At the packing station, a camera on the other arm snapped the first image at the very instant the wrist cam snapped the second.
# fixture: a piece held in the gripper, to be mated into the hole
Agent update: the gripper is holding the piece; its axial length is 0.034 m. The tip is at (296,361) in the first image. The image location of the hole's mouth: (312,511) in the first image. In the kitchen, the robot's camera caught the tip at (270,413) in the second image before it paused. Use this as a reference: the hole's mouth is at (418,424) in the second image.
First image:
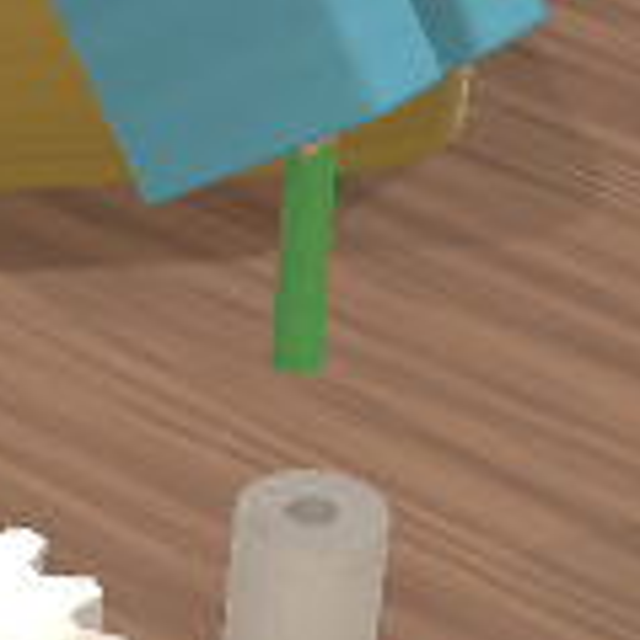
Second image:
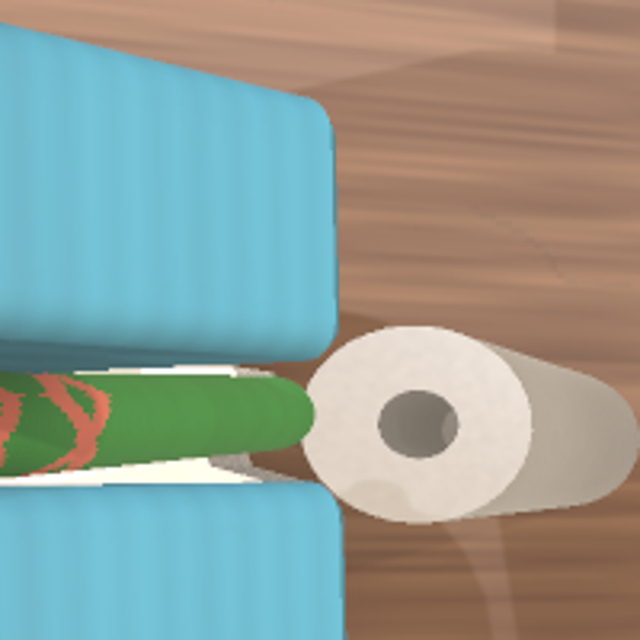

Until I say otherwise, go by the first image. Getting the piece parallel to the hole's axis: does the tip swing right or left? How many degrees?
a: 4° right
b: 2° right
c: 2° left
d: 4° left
c

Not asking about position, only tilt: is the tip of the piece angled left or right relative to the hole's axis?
Right

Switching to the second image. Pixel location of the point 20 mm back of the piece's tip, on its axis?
(64,422)

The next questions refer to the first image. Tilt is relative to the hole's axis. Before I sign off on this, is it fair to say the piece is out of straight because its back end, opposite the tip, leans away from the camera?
No

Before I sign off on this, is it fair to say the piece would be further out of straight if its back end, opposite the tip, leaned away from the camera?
No

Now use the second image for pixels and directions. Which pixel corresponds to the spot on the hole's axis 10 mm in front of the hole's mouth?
(363,418)

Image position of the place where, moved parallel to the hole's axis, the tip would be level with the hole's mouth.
(359,421)

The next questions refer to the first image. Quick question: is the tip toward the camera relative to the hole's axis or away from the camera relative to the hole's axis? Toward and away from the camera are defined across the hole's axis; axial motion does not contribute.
Away

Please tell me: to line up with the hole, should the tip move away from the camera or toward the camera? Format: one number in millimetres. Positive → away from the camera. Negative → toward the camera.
-2.0

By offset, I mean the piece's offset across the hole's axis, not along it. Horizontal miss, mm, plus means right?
-2.6 mm

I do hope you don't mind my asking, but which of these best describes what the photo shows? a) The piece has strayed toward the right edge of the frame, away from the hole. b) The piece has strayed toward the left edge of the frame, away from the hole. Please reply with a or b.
b

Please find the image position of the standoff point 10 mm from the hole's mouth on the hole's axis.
(323,411)

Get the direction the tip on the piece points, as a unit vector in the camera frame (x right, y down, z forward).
[0.04, 0.76, 0.65]

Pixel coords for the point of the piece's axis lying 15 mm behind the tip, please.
(306,206)

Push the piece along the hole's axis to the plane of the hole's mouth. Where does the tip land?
(283,496)

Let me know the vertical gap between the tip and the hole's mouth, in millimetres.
13.4 mm

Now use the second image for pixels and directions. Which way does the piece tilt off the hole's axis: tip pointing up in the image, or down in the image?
Up
